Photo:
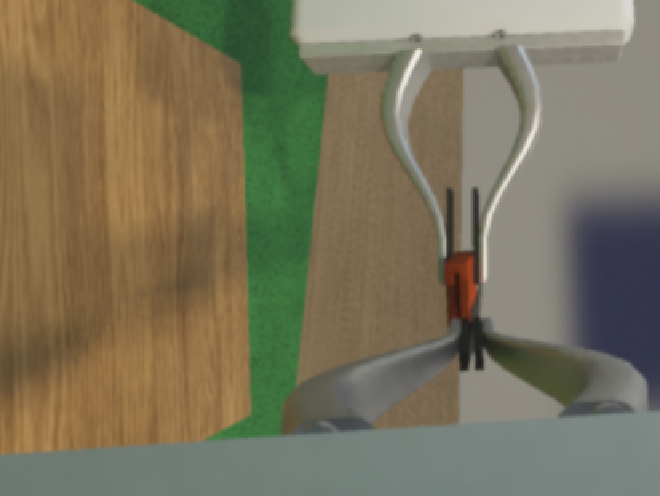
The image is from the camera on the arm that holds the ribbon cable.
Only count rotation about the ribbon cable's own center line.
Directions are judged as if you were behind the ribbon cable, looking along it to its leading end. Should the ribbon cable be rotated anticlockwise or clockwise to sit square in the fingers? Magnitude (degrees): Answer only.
anticlockwise, 6 deg

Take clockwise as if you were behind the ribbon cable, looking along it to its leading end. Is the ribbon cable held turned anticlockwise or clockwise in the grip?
clockwise

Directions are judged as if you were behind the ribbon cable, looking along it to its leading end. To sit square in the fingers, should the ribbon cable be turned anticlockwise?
yes

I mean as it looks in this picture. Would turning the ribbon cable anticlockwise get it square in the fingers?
yes
